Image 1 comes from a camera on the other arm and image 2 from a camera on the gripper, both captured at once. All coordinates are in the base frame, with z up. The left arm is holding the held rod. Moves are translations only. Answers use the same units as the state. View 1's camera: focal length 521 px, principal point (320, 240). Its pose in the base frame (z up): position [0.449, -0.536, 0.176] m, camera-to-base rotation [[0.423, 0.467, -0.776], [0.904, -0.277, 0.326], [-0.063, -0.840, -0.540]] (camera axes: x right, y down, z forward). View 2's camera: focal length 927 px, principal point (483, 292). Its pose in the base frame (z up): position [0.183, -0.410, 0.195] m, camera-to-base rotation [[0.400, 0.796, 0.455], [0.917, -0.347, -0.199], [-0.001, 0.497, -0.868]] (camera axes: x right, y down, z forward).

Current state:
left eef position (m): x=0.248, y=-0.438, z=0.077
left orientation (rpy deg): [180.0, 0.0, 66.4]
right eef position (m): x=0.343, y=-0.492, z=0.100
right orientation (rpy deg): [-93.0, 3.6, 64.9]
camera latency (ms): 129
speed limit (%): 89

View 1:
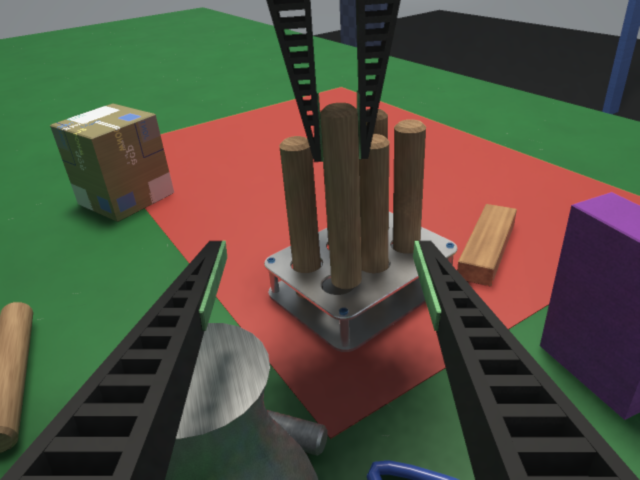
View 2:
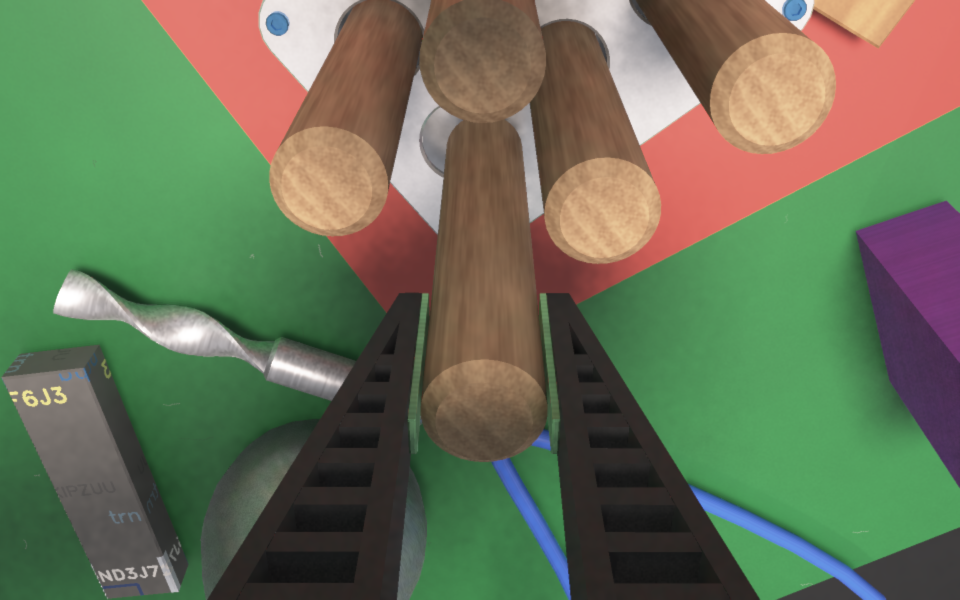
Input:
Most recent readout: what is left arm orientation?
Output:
[180.0, 0.0, 66.4]

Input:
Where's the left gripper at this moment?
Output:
x=0.248, y=-0.438, z=0.077
